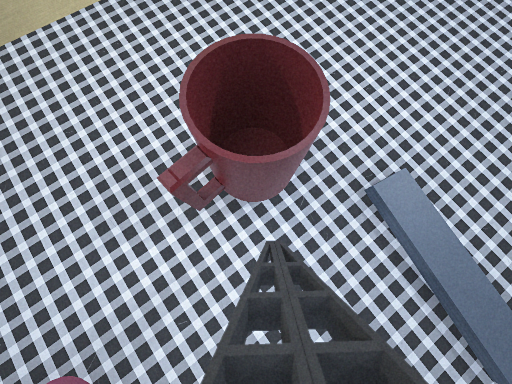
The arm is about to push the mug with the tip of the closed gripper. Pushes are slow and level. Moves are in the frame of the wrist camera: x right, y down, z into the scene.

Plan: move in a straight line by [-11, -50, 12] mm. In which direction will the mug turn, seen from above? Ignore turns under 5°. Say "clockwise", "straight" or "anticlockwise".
straight

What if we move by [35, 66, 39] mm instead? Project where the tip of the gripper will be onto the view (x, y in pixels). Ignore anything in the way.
[315, 317]

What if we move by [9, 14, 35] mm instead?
[281, 250]

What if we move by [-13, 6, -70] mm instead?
[242, 347]

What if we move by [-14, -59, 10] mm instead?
[249, 145]
